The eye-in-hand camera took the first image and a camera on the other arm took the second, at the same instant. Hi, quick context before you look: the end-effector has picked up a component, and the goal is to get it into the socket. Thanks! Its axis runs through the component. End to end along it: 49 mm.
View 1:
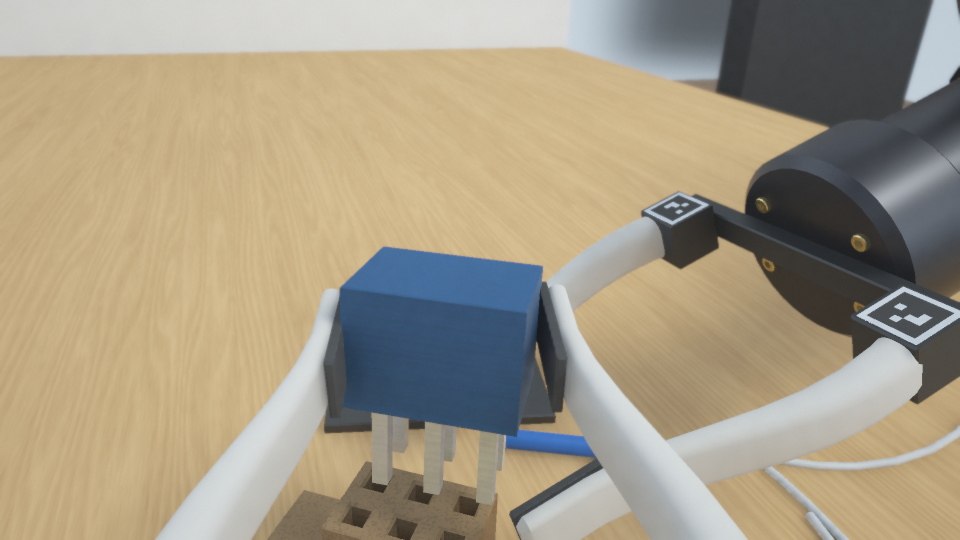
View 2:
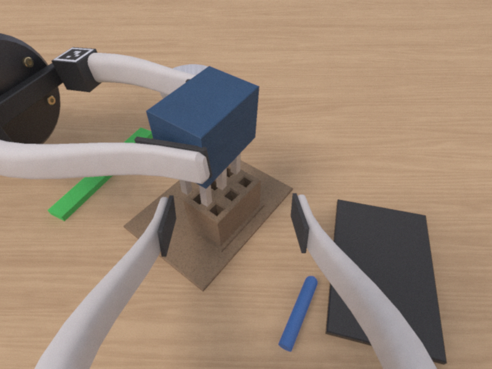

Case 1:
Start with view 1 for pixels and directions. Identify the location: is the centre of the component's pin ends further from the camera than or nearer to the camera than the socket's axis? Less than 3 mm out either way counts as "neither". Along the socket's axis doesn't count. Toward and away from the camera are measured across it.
neither
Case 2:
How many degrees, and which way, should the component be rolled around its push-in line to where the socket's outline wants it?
5° clockwise.
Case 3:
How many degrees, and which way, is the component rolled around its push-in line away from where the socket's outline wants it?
5° counterclockwise.
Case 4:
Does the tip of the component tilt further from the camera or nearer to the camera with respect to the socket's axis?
Nearer
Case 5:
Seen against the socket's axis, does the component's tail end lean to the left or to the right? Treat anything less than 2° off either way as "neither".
neither
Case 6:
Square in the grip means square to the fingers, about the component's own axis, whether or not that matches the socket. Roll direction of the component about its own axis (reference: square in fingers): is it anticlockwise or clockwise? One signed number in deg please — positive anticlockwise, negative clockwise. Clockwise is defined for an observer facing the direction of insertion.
-15
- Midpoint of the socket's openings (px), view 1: [412, 509]
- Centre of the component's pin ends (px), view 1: [440, 471]
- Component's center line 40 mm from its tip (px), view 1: [445, 316]
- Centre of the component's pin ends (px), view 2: [211, 180]
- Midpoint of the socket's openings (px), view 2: [222, 189]
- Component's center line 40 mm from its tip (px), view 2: [207, 117]
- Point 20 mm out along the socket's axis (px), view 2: [219, 163]
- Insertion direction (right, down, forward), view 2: [0.02, 0.66, 0.75]
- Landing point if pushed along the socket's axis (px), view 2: [214, 197]
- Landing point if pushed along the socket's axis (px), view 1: [439, 515]
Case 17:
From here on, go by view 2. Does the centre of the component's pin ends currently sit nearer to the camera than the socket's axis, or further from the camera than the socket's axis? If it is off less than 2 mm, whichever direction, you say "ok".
Nearer
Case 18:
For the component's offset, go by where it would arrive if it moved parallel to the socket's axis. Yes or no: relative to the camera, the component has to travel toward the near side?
No
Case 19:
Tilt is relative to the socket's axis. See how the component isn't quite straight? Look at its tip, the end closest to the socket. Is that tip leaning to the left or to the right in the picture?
Left
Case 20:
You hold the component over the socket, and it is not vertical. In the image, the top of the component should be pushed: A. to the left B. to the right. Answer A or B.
A
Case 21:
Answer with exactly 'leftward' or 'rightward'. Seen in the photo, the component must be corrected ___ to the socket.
rightward
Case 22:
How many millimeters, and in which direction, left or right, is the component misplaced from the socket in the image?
5.0 mm, left
